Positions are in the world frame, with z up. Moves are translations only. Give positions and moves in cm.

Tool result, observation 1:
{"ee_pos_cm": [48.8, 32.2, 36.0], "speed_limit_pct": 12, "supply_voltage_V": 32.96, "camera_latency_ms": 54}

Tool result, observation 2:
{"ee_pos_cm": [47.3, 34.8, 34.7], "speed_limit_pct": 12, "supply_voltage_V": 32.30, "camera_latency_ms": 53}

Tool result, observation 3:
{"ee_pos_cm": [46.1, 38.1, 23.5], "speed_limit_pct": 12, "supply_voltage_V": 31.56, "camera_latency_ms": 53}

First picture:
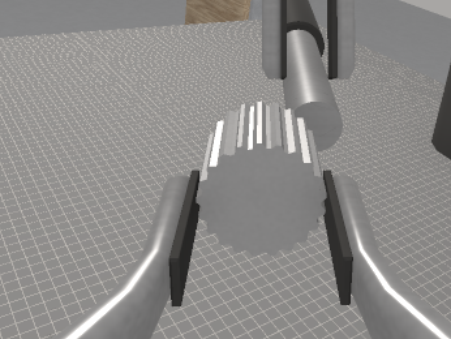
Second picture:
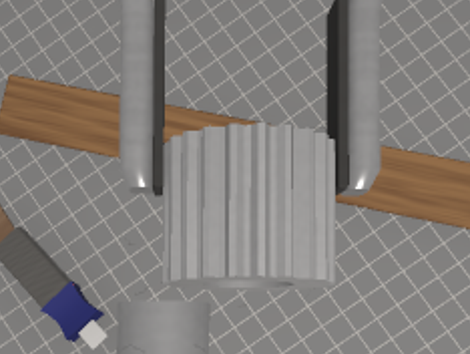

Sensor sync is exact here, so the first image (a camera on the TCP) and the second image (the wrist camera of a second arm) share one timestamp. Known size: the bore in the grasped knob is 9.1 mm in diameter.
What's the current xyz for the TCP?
[46.1, 38.1, 23.5]
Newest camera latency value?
53 ms
